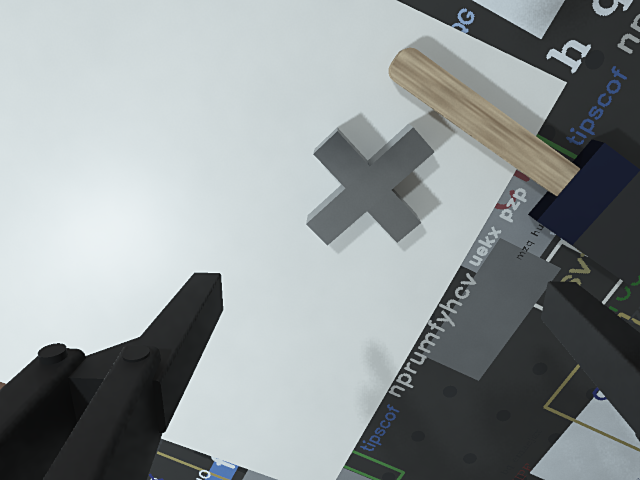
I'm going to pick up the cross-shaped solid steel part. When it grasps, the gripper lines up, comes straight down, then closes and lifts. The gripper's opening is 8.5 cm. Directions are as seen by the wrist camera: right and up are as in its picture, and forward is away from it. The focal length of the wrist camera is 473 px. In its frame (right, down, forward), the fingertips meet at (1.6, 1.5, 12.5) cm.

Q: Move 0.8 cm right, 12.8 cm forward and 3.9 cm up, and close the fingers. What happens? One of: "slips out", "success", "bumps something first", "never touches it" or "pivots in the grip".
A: never touches it
